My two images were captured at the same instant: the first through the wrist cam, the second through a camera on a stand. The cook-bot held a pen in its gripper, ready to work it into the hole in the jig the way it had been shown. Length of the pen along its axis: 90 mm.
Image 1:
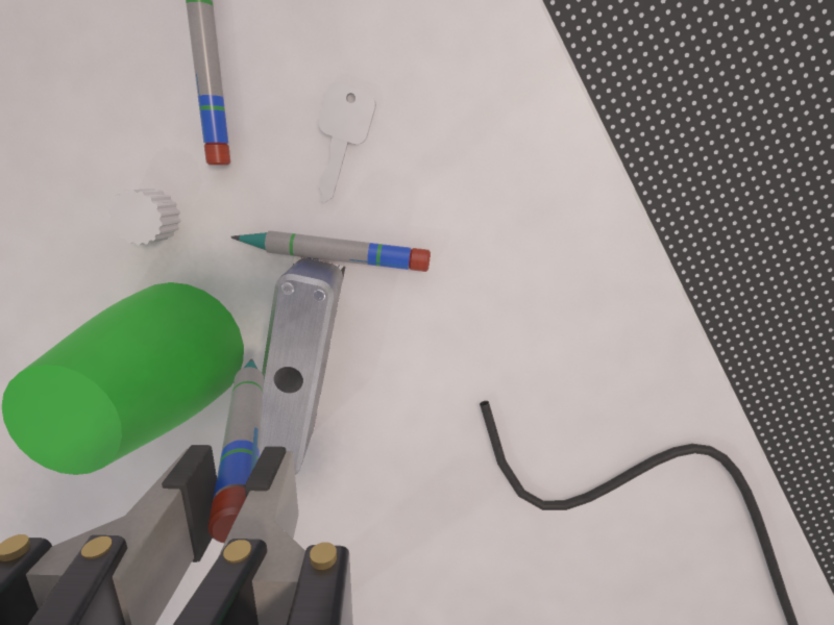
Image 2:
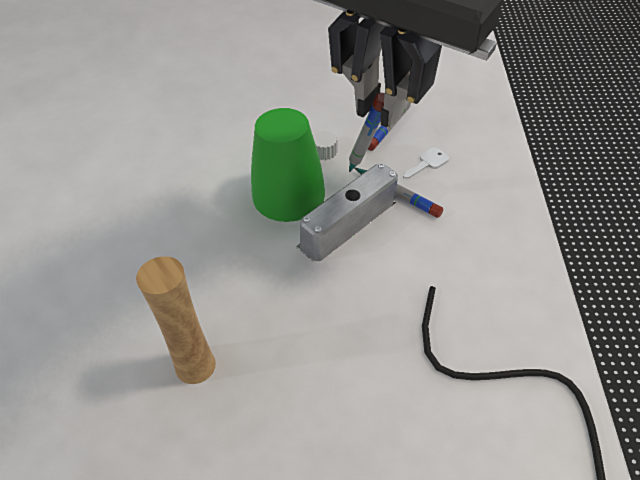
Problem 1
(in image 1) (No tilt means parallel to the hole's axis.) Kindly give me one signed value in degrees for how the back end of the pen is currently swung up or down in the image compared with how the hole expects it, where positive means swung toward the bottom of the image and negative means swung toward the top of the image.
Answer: +2°

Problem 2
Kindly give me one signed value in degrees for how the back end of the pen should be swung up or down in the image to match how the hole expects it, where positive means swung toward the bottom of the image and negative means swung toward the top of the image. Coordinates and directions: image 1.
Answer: -2°

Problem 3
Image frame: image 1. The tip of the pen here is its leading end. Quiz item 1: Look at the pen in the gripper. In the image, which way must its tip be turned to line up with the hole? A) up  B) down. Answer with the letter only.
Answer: B

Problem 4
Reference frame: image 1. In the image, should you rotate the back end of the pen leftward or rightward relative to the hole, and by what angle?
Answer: Leftward, 14°

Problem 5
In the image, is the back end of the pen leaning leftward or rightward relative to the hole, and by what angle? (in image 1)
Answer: Rightward, 14°

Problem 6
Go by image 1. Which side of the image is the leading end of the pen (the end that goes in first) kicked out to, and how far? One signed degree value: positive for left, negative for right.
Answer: 14°

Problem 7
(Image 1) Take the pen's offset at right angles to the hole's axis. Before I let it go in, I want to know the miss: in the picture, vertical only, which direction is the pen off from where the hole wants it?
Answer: Up

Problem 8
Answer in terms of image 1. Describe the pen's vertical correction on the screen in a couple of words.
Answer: Move it down

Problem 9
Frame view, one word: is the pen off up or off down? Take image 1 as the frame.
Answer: up

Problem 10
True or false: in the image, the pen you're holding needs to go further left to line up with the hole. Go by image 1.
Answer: False

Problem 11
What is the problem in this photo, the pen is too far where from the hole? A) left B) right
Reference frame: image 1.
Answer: A

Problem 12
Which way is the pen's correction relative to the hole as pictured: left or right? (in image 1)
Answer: Right
